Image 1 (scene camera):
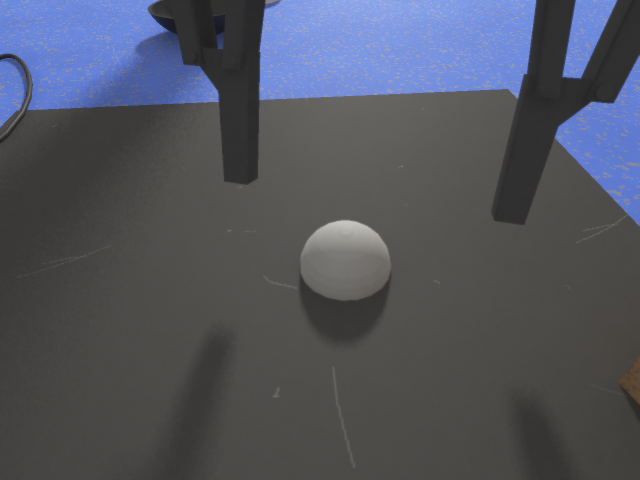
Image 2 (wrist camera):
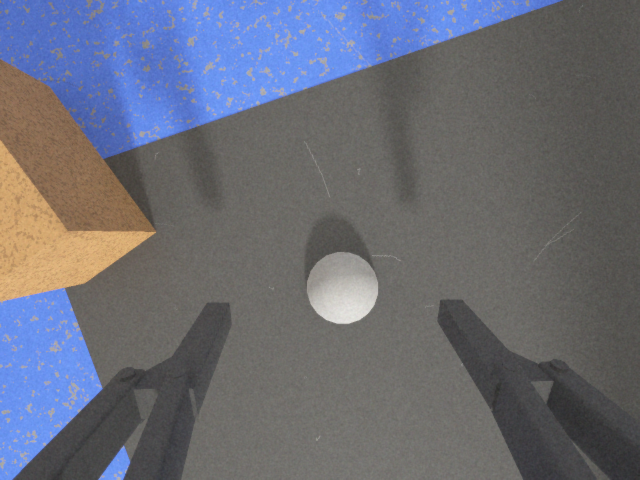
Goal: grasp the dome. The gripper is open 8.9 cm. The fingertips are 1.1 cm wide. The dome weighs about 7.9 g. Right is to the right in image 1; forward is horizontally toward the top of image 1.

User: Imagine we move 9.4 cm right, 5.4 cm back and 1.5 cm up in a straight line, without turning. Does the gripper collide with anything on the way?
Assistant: Yes.
